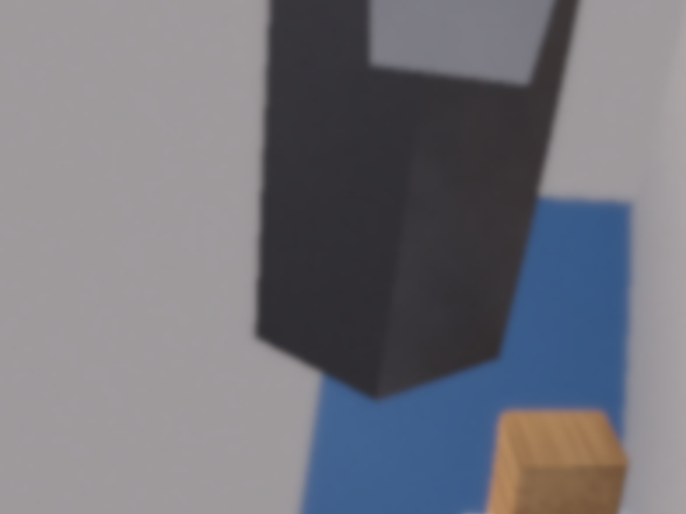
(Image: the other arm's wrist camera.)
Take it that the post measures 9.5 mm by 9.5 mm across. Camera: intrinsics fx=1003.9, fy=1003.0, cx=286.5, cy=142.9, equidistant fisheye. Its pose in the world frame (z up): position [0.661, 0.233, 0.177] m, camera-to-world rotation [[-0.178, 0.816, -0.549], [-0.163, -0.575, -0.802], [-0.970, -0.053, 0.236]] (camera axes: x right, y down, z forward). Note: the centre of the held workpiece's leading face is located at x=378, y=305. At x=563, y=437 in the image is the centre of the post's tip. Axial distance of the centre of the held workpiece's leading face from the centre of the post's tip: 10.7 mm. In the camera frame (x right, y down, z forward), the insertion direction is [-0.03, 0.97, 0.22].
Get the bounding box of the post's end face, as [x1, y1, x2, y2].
[499, 410, 631, 466]

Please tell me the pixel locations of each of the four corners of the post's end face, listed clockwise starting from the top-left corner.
x=499, y=411, x=602, y=410, x=631, y=464, x=519, y=466

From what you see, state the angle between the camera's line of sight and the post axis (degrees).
62

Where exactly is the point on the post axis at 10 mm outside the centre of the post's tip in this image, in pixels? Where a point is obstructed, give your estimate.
x=579, y=329

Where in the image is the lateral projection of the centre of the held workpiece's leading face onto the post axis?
x=580, y=321

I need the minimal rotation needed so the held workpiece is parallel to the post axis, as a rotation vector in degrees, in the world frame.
[4, 5, 19]

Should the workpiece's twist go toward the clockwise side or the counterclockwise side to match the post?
counterclockwise

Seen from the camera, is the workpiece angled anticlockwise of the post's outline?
No

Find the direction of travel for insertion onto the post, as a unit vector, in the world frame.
[0.68, -0.73, 0.03]

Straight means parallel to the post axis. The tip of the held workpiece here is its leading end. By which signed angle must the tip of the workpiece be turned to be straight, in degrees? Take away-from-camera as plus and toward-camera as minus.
-19°

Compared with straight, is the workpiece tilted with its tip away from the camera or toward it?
It's tilted with its tip away from the camera.

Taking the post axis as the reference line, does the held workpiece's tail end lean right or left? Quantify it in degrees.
5 deg right
